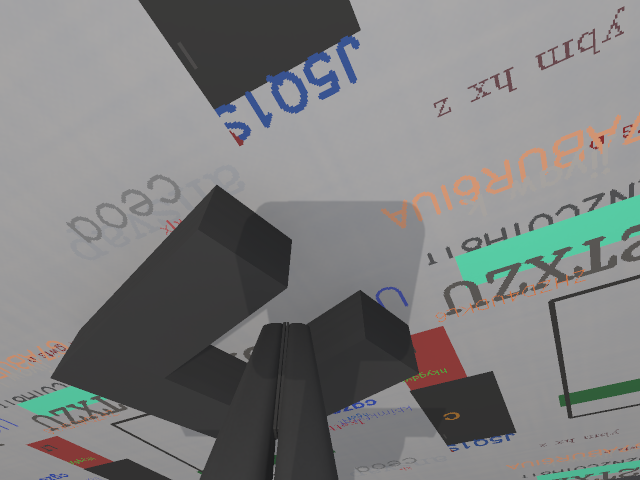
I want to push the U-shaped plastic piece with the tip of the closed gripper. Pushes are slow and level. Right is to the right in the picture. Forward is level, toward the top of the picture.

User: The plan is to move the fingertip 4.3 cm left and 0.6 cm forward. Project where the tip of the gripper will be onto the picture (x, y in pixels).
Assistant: (137, 314)

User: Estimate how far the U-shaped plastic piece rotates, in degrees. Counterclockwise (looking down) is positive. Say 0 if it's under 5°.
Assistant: 28

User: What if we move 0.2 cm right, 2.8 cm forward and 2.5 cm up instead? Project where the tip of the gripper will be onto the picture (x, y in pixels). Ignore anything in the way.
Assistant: (280, 342)

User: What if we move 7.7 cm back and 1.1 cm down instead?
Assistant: (298, 412)

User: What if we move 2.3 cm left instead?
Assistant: (209, 327)
